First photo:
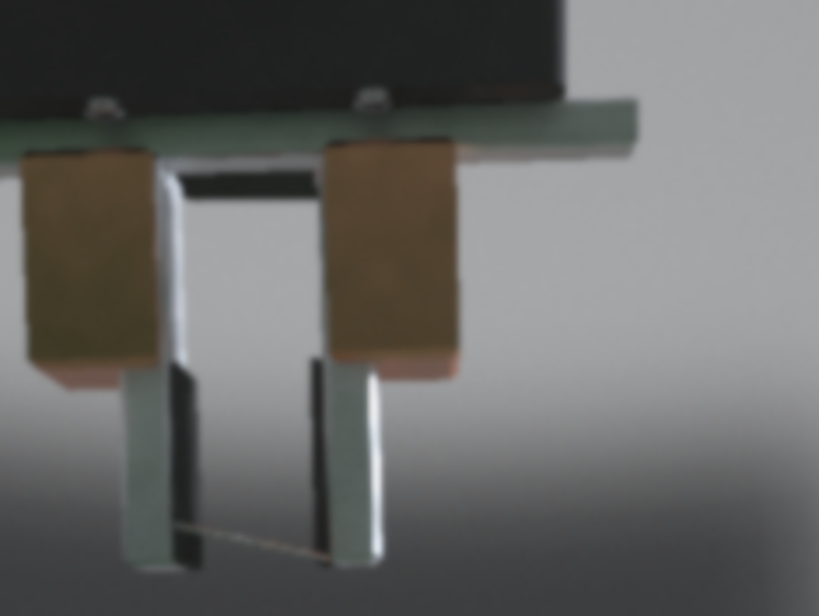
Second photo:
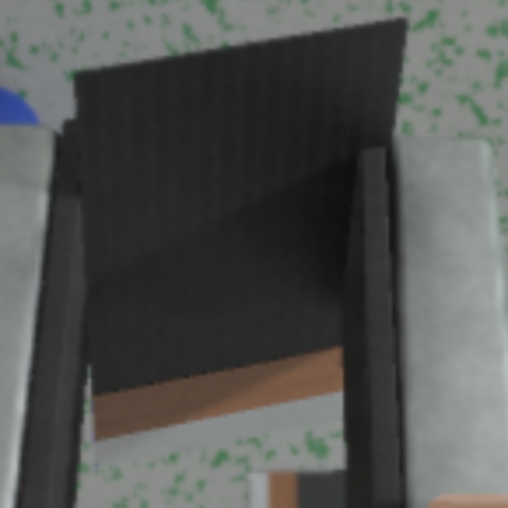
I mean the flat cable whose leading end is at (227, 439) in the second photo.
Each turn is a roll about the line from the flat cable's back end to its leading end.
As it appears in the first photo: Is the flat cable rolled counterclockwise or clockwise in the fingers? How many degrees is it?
14 deg clockwise
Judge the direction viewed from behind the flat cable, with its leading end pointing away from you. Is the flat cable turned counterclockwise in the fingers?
yes
